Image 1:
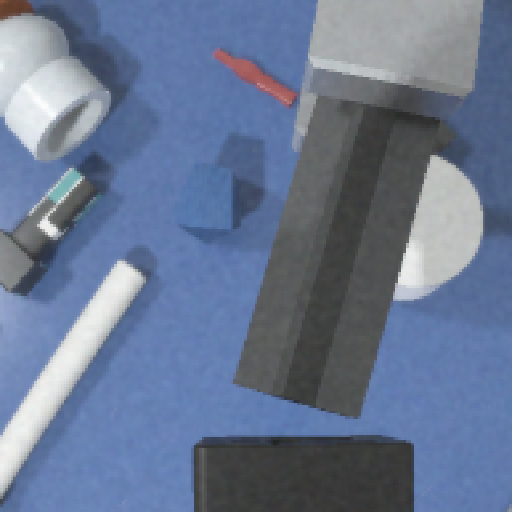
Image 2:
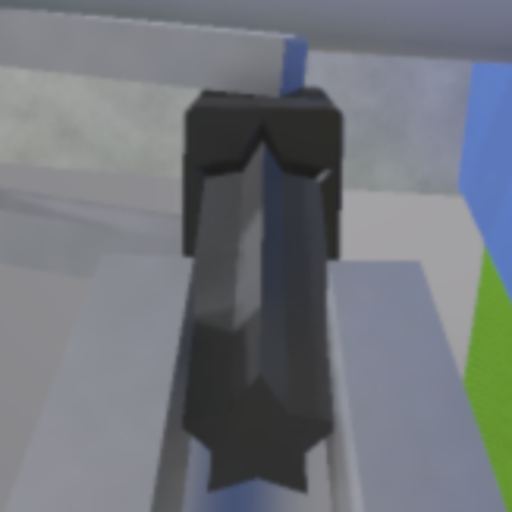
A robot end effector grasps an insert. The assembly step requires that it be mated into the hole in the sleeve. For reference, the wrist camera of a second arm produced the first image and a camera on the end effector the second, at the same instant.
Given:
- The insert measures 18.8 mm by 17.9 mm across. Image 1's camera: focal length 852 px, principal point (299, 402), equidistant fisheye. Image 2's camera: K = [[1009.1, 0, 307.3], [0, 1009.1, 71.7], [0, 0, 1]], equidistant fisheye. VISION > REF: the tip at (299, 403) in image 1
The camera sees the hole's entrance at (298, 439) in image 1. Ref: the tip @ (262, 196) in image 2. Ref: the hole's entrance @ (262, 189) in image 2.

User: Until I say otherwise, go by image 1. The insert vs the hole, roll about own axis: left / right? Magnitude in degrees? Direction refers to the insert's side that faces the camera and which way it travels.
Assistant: 0°
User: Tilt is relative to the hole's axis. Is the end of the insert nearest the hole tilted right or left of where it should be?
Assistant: left
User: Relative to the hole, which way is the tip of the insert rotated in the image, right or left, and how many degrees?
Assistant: Left, 16 degrees
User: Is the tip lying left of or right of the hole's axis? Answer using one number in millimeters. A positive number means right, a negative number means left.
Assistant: 0
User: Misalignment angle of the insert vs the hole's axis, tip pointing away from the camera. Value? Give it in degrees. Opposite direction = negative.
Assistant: -1
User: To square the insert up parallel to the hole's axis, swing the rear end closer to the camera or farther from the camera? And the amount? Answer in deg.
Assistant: 1° closer
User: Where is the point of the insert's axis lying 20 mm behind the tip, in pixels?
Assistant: (338, 268)
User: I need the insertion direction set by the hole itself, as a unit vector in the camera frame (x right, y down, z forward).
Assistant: [0.01, 1.00, 0.00]
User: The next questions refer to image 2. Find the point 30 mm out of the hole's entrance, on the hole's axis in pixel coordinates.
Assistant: (261, 224)
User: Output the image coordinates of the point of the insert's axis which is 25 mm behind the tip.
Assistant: (260, 273)
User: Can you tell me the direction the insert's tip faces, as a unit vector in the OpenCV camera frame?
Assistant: [-0.03, -0.33, 0.94]
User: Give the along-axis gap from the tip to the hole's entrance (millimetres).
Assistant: 5
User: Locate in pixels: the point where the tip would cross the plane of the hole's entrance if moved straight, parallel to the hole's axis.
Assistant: (262, 191)
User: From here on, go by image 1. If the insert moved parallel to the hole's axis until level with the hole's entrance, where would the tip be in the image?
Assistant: (300, 439)
